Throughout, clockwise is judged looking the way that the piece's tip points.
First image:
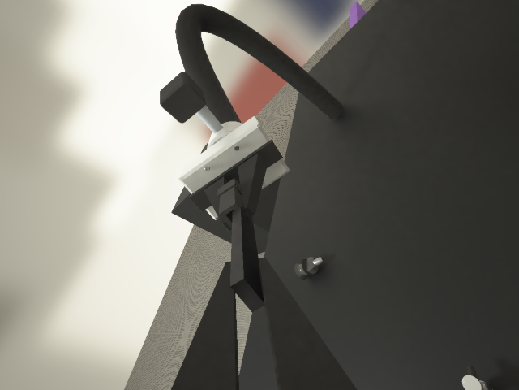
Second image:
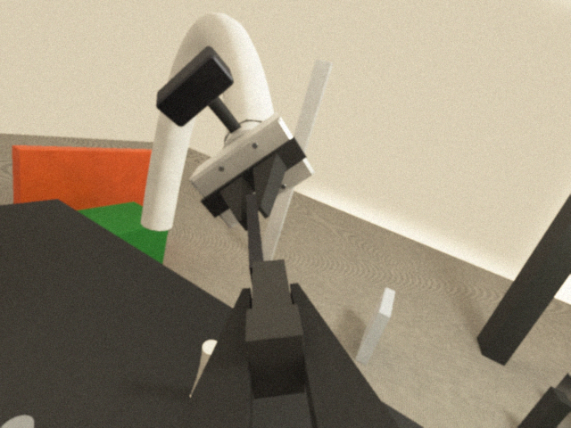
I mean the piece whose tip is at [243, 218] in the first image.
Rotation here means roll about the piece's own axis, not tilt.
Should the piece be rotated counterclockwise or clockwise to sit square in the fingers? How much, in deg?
28° clockwise
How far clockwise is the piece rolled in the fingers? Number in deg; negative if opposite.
-28
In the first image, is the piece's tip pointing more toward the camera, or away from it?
away
